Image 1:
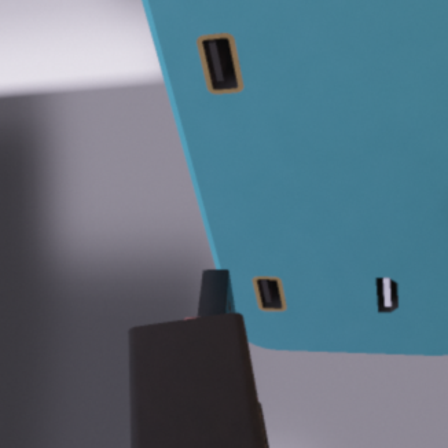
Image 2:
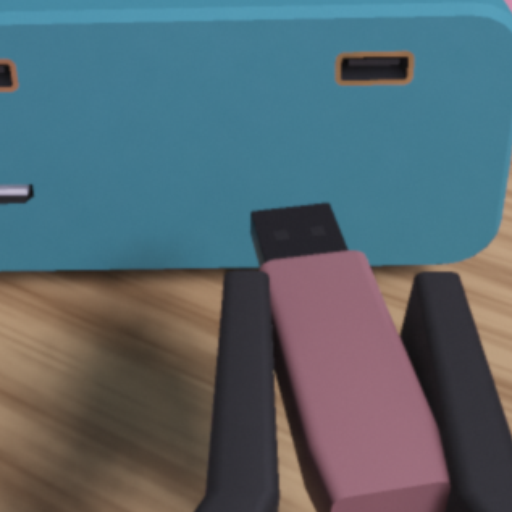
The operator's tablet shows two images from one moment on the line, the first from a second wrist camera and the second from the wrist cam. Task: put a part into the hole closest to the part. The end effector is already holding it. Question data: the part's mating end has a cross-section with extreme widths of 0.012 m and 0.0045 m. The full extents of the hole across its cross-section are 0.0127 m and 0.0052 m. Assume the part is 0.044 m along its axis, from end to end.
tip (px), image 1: [220, 294]
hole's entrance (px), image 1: [220, 64]
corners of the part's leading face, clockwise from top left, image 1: [202, 268], [229, 268], [237, 319], [211, 319]
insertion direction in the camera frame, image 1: [0.21, -0.66, 0.72]
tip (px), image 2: [289, 216]
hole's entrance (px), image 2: [374, 68]
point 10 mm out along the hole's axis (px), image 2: [382, 97]
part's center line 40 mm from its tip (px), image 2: [375, 471]
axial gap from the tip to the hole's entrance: 41.1 mm
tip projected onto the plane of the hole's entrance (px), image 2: [275, 72]
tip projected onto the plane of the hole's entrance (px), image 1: [237, 133]
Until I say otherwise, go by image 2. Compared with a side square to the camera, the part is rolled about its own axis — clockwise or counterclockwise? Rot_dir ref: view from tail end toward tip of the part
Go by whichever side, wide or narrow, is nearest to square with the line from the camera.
clockwise
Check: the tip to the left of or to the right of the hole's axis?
left
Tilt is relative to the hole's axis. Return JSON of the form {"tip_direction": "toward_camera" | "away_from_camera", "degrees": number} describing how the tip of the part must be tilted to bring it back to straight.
{"tip_direction": "away_from_camera", "degrees": 5.0}
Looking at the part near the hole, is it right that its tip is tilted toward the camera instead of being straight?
Yes
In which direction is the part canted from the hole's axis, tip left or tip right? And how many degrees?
left, 9.1 degrees
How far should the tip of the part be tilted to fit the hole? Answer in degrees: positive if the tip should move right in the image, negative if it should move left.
+9.1°
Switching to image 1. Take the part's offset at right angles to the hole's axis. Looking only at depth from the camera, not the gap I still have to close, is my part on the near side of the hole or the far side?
It's on the far side.
